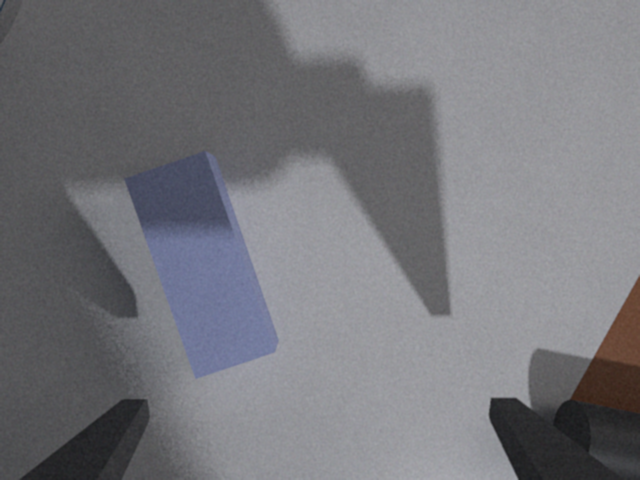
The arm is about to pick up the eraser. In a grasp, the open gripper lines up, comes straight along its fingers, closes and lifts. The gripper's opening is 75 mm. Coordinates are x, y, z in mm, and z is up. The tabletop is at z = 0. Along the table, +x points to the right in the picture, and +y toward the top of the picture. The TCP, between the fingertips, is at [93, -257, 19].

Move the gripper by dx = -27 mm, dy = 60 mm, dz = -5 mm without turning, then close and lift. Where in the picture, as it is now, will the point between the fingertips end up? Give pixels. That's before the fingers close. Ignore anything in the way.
[199, 136]

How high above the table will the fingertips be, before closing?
14 mm

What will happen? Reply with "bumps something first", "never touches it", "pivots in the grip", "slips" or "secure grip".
never touches it

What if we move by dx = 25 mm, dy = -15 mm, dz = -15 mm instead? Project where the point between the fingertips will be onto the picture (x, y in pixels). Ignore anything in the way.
[419, 439]

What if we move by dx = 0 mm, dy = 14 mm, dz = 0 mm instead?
[319, 343]
